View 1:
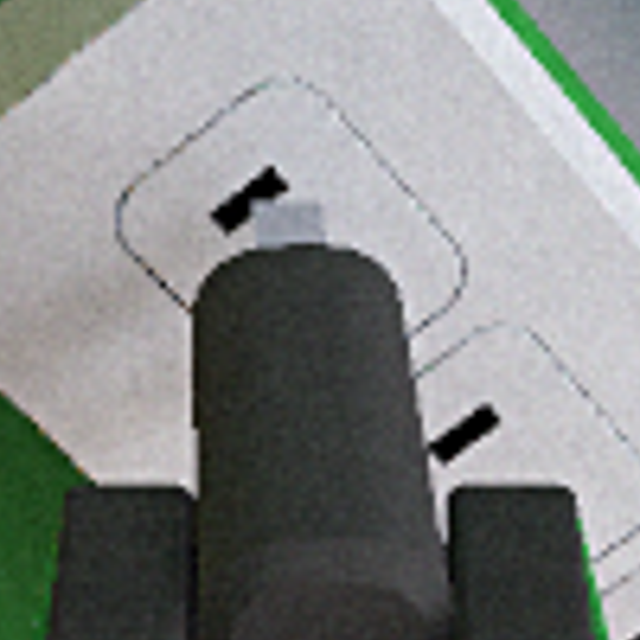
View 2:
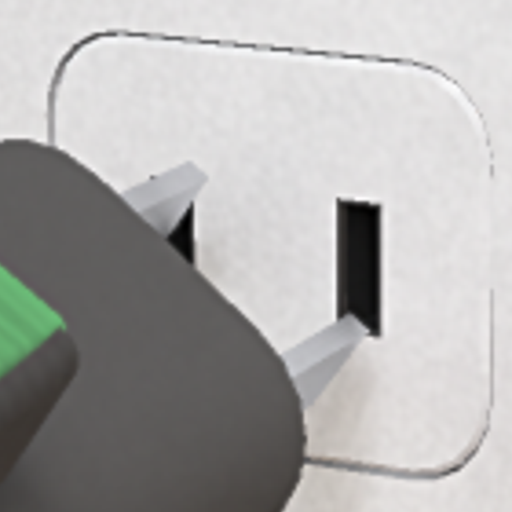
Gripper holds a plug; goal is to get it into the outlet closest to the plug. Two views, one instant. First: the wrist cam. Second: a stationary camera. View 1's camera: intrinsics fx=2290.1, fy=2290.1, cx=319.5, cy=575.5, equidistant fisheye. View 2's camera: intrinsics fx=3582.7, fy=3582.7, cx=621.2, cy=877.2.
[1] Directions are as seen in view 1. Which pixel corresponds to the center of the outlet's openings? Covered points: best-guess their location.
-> (291, 247)
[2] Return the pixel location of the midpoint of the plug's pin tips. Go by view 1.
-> (287, 265)
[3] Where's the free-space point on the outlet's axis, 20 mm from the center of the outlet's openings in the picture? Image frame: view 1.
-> (307, 342)
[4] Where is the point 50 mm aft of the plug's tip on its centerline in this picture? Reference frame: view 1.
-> (318, 597)
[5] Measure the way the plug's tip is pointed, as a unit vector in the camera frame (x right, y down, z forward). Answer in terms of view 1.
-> [-0.06, -0.62, 0.78]
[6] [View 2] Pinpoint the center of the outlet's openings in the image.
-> (265, 256)
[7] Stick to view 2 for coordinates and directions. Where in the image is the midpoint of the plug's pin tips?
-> (254, 281)
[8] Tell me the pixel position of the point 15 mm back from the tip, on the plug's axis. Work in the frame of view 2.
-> (122, 354)
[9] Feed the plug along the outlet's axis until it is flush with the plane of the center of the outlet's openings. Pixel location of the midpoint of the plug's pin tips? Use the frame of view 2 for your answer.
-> (272, 275)
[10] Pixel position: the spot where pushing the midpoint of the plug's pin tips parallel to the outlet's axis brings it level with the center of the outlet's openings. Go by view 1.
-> (286, 257)
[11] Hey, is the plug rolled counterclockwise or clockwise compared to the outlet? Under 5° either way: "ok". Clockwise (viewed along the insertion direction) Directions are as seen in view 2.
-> Clockwise
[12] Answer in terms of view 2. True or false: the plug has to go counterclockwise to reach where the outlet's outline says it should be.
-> True.
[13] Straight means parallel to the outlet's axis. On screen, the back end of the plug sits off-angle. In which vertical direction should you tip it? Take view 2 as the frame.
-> Up
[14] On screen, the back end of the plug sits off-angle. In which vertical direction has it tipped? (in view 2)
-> Down
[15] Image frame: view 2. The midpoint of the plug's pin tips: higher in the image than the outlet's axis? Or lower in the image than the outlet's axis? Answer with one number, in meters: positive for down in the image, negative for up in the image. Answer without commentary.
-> 0.0012
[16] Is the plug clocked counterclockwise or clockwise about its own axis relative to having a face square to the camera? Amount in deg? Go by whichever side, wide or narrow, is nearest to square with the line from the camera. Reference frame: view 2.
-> Counterclockwise, 21°
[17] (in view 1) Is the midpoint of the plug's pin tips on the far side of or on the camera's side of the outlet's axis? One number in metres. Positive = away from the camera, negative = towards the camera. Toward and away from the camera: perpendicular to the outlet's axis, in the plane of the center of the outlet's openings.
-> 0.0010
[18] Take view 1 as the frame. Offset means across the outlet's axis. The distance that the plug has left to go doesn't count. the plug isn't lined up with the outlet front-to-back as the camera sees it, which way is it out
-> back, away from the camera
